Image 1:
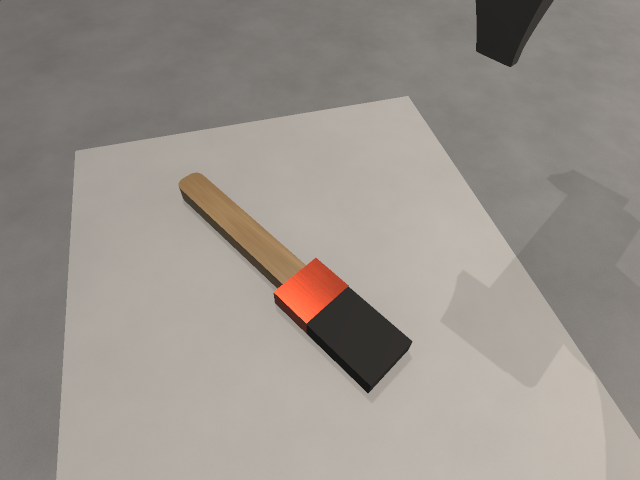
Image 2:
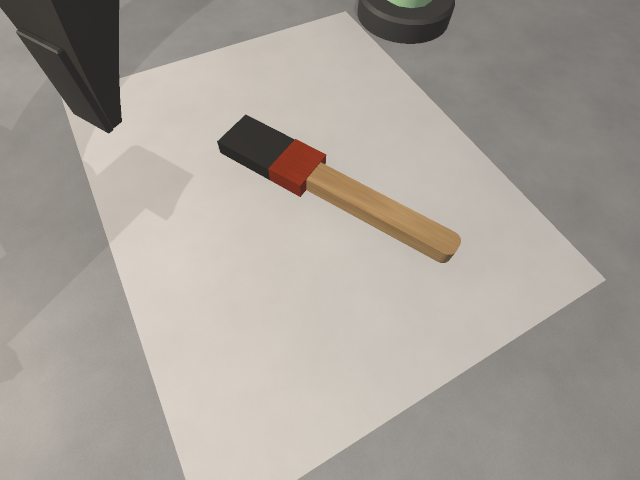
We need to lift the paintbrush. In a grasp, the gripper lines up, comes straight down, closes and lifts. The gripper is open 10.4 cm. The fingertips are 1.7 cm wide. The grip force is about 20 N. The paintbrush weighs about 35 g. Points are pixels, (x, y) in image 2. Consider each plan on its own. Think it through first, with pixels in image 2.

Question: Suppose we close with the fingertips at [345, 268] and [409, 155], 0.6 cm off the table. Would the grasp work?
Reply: Way in: clear.
The fingers overlap it by 0.6 cm from their tips.
Width at the pads: 1.8 cm
Once gripped, the pads press on it head-on.
Weight: about 35 g
Center of mass: [320, 179], 4.6 cm horizontally from the middle of where it's gripped
The pads can hold that.
Answer: Yes.

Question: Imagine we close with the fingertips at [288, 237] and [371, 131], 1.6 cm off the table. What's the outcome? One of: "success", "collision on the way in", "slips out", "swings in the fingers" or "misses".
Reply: Way in: clear.
Between the pads: nothing. They close 0.4 cm short of it.
Answer: misses

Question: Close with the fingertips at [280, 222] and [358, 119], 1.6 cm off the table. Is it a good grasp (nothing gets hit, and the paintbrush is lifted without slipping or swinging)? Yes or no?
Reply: Way in: clear.
Between the pads: nothing. They close 0.3 cm short of it.
Answer: No
